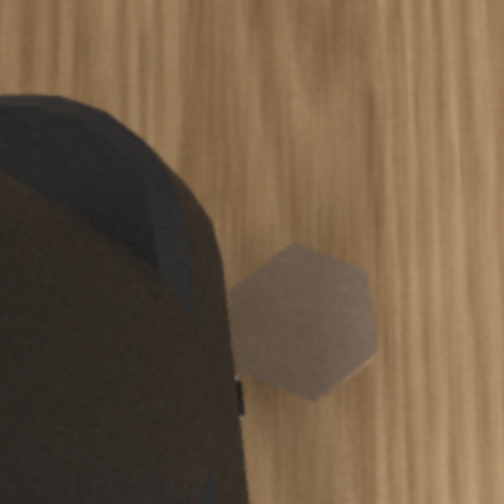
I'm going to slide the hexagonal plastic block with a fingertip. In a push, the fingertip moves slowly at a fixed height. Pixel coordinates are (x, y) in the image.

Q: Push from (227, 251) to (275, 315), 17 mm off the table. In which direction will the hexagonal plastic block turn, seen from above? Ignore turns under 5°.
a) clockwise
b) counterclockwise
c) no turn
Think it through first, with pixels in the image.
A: In the image, it goes mostly down.
The center of mass is at (310, 327).
The push's line passes left of the center of mass.
Pushing down, left of the center of mass, turns it counterclockwise.
Answer: b
